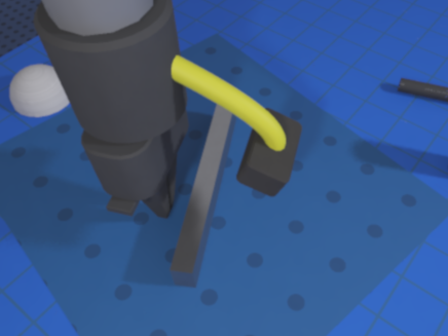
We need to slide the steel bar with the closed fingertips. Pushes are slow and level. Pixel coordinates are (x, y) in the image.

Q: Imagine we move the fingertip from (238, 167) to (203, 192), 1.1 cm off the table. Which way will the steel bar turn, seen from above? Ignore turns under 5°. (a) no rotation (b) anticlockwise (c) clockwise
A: a
